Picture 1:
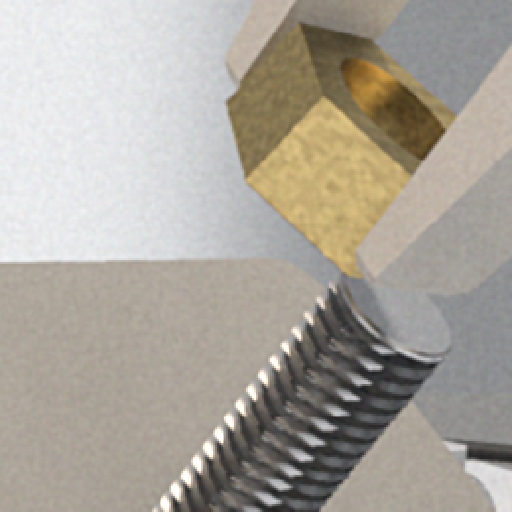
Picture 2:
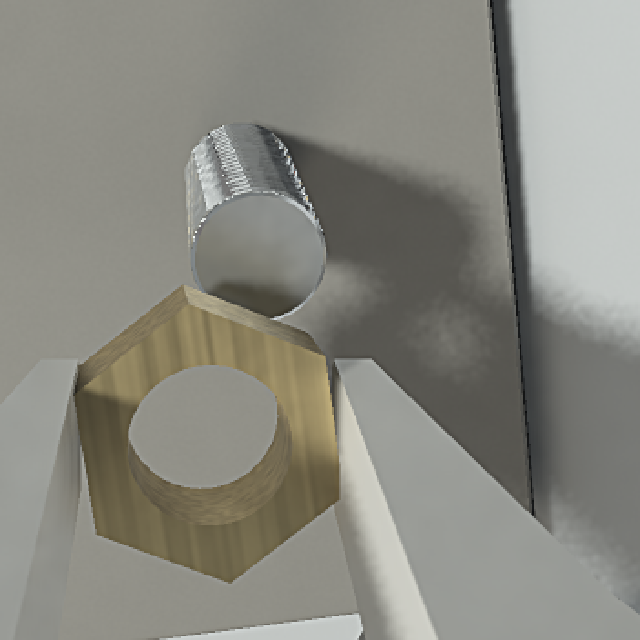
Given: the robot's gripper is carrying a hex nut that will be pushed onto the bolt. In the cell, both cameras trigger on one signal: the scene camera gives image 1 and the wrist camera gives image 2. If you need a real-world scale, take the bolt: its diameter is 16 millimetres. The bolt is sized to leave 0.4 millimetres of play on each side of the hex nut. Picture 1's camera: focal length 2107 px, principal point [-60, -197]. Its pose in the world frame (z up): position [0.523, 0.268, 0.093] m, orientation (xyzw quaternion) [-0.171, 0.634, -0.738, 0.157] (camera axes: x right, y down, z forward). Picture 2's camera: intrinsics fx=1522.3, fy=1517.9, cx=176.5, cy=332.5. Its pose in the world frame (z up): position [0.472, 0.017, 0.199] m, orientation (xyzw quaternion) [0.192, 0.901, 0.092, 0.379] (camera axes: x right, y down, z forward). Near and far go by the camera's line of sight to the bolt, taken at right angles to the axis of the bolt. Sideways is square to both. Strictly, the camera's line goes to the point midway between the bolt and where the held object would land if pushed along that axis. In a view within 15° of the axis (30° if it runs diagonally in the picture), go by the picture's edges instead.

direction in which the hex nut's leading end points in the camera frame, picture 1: [-0.58, 0.74, 0.35]
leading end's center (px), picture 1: [321, 193]

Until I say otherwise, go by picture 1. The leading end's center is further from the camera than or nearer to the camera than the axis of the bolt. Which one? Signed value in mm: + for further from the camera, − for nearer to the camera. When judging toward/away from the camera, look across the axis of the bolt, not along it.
-8.5

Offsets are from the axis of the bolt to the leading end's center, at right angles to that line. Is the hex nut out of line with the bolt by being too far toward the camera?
Yes

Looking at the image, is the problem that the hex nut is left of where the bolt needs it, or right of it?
It's left of it.

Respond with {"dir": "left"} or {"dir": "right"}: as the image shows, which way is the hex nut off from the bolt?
{"dir": "left"}

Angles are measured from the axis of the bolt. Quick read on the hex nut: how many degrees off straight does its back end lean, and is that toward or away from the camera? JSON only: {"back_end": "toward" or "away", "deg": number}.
{"back_end": "away", "deg": 4}
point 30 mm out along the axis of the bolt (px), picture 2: [276, 336]
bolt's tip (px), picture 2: [259, 258]
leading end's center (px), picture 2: [201, 415]
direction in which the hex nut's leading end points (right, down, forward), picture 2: [-0.05, -0.18, 0.98]
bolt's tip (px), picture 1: [397, 306]
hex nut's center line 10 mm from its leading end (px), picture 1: [378, 134]
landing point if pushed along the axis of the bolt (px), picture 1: [276, 252]
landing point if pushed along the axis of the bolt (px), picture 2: [200, 387]

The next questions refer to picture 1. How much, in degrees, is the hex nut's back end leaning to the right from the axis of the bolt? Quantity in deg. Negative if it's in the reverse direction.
6

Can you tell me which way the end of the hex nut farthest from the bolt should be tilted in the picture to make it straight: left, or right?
Left
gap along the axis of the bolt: 9.4 mm
